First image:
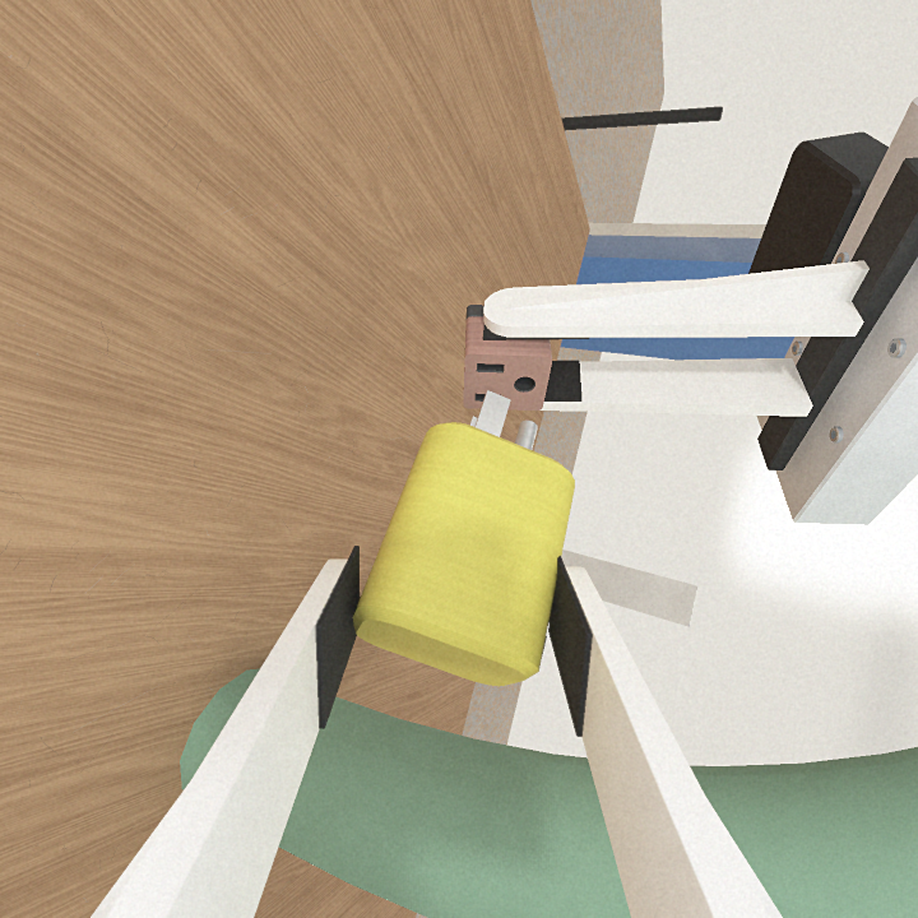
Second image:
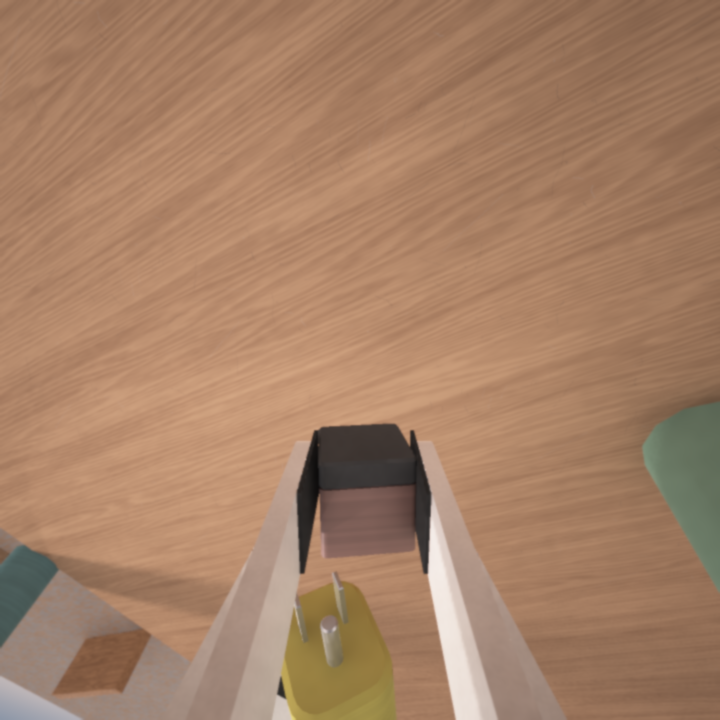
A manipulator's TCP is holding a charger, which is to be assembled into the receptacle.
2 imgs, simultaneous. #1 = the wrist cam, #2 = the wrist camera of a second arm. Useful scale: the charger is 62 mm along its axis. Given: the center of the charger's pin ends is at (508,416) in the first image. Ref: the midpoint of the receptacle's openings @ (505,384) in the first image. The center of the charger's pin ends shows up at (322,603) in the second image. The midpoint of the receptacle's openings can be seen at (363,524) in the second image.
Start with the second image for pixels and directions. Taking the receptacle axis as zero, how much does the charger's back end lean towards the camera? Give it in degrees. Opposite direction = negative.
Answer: -15

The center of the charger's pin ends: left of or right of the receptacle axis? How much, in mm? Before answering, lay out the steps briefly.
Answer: Leading end at (322,603), receptacle at (363,524)
Gap along the axis ≈ 23.9 mm
Pushed straight in, it lands at (320,525)
Its miss has a component of 43.6 px left
Scale that way ≈ 3.7 px/mm
Offset = 43.6 / 3.7 = 11.8 mm
Answer: 11.8 mm left

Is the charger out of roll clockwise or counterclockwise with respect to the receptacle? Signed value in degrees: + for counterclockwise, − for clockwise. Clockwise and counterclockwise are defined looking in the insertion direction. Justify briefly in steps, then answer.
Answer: Across its leading end, its midline runs from (297,614) to (345,593)
Matched to the receptacle, that would run from (296,608) to (347,599)
So it's rolled about 16° clockwise
Answer: -16

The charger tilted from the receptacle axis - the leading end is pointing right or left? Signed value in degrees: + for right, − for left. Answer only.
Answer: -5
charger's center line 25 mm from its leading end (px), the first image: (484,497)
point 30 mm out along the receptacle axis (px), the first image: (508,461)
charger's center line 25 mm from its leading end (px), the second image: (331,657)
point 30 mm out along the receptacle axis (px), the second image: (364,621)
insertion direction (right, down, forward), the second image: [-0.01, -0.98, -0.17]
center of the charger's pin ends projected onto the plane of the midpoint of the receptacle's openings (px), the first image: (506,354)
